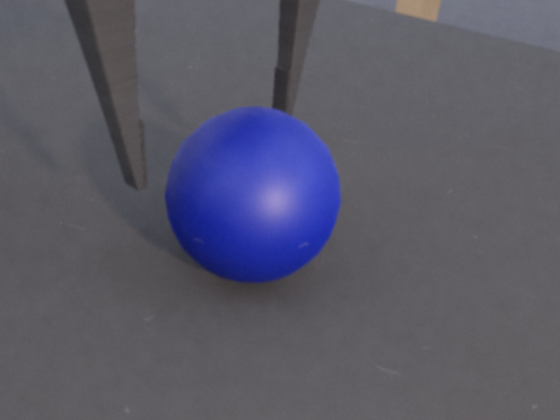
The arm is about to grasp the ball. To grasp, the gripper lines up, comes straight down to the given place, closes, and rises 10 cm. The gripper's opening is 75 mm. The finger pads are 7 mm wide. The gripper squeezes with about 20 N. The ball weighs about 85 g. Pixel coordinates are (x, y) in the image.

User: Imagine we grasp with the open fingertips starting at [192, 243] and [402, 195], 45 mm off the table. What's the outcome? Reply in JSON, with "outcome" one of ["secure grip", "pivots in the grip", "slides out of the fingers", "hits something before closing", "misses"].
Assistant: {"outcome": "misses"}
